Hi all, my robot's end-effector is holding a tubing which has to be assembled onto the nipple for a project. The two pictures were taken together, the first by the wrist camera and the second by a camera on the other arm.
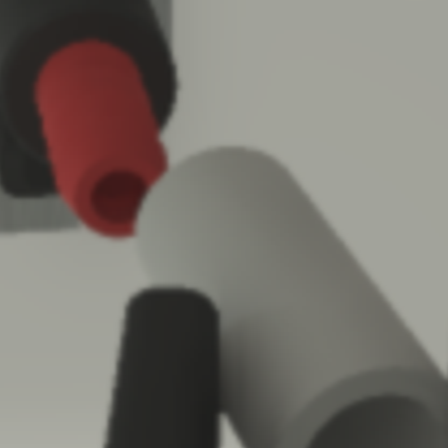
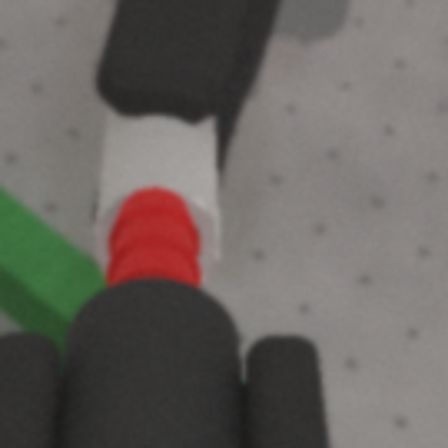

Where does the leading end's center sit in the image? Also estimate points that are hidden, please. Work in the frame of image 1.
(219, 226)
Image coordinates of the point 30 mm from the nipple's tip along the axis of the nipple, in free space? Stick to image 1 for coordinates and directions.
(176, 388)
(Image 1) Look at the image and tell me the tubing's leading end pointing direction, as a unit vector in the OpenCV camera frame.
[-0.28, -0.50, 0.82]
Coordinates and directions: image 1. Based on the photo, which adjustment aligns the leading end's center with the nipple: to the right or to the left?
Left
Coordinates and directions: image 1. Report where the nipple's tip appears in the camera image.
(120, 197)
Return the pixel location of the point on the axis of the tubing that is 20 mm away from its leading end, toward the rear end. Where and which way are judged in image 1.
(302, 352)
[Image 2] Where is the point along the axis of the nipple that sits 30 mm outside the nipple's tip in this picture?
(156, 81)
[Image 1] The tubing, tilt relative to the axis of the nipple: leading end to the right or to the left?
Left
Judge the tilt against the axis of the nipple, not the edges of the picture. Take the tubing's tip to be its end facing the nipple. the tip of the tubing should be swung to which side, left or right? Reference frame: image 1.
right
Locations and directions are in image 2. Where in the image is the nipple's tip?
(154, 217)
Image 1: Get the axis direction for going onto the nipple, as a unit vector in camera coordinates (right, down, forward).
[-0.16, -0.50, 0.85]
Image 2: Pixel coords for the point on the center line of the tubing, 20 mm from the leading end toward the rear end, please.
(159, 171)
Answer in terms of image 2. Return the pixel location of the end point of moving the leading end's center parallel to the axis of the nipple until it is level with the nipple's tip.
(156, 274)
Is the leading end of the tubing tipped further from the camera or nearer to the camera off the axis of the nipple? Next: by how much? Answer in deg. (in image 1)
3° nearer
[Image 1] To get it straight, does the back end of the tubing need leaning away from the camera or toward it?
Toward the camera
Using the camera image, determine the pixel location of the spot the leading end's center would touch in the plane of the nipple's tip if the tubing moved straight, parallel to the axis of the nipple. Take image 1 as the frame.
(208, 196)
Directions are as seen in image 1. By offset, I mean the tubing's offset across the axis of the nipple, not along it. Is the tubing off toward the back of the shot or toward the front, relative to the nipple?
Toward the back
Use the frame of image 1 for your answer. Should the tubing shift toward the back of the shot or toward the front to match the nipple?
Toward the front
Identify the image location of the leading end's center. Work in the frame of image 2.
(156, 245)
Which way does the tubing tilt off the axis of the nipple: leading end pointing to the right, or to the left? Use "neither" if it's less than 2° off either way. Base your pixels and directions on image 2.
neither
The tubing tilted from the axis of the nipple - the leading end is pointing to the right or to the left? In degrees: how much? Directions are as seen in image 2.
1° left
